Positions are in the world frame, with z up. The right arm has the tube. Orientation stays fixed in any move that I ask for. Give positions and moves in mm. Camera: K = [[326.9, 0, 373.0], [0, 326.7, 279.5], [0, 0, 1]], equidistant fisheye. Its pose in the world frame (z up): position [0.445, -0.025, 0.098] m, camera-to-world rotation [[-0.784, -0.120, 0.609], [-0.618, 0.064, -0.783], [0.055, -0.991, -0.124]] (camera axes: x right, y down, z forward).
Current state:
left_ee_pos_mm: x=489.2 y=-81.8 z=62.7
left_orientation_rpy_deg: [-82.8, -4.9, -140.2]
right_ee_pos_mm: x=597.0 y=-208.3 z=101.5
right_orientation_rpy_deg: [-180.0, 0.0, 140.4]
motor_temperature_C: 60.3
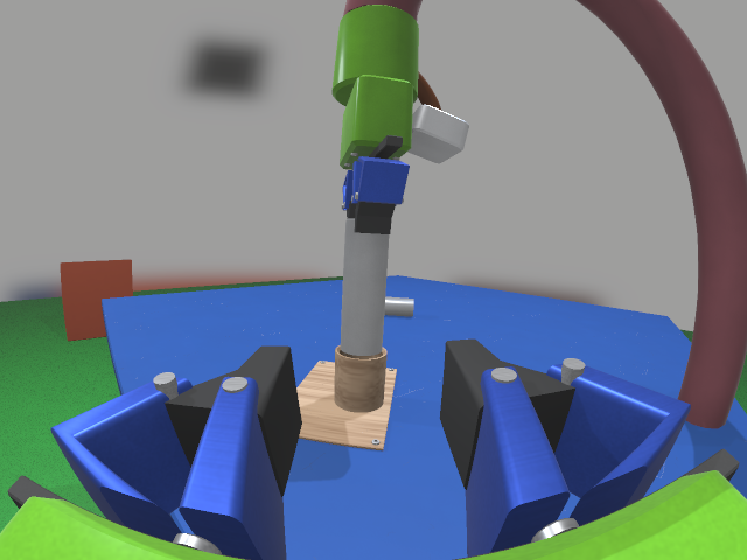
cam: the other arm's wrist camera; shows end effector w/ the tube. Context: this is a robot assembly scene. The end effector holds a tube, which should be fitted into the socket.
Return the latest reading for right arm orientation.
[-180.0, 0.0, 140.4]

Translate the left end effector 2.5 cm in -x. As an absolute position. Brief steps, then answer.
Now at x=489.2 y=-81.8 z=62.7
Move by x=-25.0 y=0.0 z=0.0
x: 489.2 - 25.0 = 464.2
y: -81.8 + 0.0 = -81.8
z: 62.7 + 0.0 = 62.7
Final answer: x=464.2 y=-81.8 z=62.7
